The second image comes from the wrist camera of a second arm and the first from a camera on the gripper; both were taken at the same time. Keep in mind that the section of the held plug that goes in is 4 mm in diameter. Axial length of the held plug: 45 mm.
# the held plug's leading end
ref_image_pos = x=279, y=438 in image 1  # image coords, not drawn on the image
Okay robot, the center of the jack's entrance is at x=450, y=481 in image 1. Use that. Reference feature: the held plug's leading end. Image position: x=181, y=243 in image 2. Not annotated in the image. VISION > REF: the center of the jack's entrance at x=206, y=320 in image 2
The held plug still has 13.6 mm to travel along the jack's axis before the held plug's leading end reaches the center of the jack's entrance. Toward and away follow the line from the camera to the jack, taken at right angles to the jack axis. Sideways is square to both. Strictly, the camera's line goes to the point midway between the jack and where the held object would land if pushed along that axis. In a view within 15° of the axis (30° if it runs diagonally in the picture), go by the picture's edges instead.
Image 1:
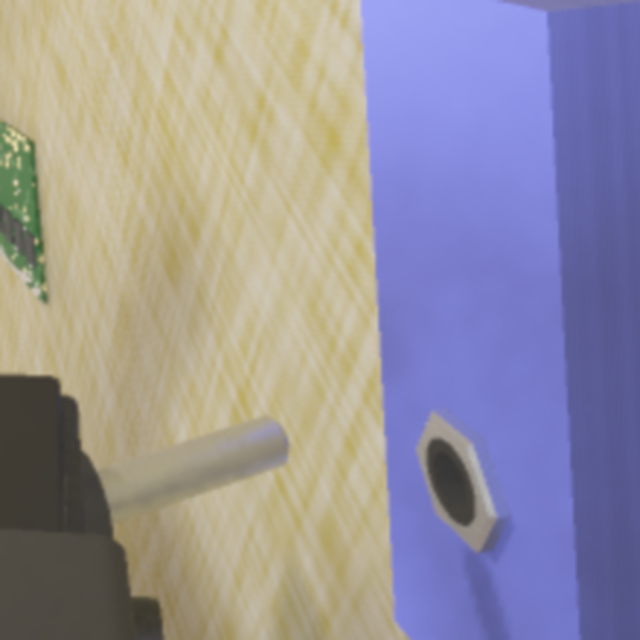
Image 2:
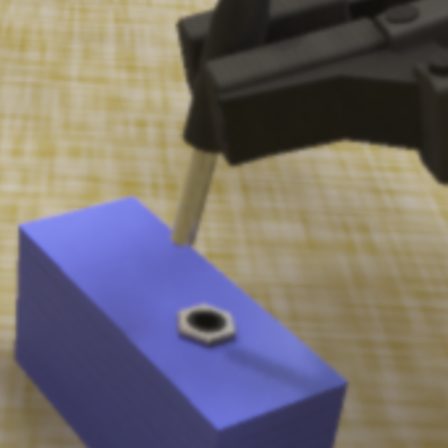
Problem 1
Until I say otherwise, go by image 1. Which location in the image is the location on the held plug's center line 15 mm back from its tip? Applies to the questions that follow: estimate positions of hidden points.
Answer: x=123, y=490
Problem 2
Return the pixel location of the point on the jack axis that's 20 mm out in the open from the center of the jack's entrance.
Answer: x=234, y=527
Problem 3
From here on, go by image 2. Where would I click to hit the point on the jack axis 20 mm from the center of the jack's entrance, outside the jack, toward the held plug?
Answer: x=221, y=215
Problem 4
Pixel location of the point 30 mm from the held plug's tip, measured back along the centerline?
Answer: x=227, y=67
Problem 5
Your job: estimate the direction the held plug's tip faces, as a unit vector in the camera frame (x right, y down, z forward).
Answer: [-0.18, 0.84, 0.52]
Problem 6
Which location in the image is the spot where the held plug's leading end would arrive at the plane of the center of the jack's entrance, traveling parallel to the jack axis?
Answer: x=173, y=313
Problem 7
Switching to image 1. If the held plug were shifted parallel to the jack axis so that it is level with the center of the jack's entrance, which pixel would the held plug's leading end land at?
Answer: x=420, y=410
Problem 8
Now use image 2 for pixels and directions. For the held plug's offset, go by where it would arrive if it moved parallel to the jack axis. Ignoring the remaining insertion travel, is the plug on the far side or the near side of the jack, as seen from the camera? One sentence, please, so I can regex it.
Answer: It is on the far side.
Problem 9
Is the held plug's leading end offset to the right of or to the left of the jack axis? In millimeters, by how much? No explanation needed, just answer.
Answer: Left, 5.6 mm
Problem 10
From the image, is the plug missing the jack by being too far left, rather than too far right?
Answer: Yes
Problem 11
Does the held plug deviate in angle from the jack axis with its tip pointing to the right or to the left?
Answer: Left
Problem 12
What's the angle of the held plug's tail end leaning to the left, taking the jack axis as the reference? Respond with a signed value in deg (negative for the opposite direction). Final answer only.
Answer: -7
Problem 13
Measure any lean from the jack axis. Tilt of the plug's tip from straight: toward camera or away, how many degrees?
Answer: Toward, 3°
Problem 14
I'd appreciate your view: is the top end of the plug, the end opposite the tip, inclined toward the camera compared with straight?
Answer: No
